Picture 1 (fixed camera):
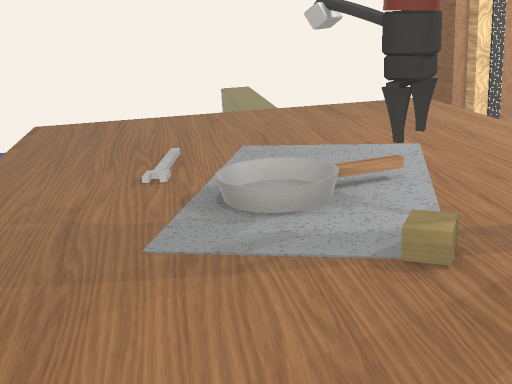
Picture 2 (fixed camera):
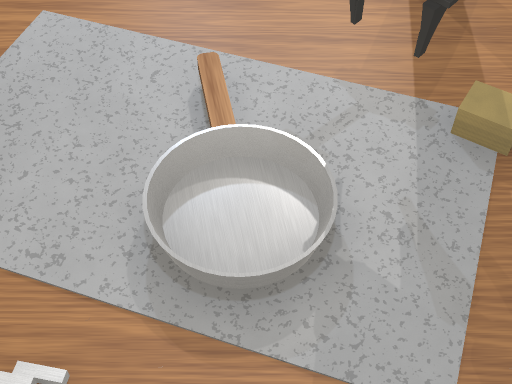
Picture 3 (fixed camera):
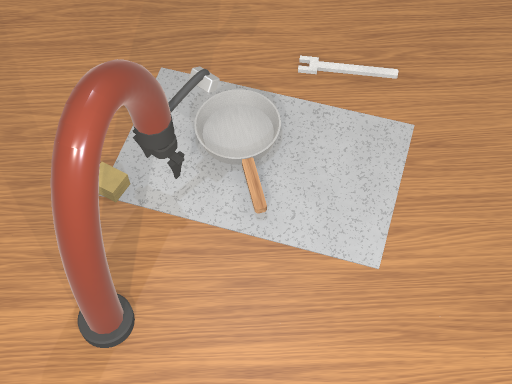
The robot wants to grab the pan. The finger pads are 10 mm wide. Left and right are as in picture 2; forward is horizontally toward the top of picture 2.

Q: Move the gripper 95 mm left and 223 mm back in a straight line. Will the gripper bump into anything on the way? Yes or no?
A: No
